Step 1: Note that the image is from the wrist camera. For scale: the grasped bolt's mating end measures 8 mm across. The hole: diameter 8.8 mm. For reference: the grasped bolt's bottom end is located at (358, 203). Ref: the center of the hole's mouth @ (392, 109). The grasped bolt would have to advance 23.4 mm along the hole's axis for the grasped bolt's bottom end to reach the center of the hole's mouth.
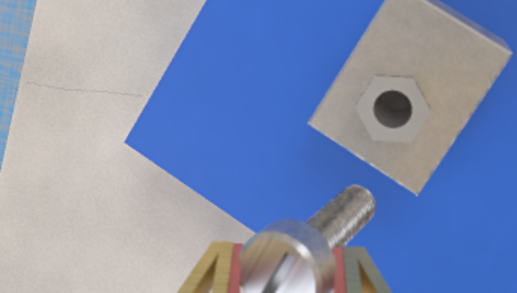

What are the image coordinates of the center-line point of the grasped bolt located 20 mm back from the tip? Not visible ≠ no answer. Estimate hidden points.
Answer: (319, 239)

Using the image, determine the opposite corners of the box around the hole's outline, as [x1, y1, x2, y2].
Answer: [373, 90, 412, 128]

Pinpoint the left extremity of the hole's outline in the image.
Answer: (373, 108)

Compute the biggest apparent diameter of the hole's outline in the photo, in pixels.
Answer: 39

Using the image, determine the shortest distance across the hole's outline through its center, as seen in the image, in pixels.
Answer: 38

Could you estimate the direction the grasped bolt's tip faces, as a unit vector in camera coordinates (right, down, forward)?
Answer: [0.47, -0.12, 0.88]

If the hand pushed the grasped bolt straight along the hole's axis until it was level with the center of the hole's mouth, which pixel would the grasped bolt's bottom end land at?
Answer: (368, 171)

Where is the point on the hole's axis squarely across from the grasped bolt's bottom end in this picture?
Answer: (385, 132)

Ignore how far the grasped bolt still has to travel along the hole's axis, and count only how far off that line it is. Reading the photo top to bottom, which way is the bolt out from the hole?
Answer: Toward the bottom

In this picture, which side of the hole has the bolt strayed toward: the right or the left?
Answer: It has strayed toward the left.

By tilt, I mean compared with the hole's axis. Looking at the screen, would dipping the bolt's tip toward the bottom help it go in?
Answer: Yes

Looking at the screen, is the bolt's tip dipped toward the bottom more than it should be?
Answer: No
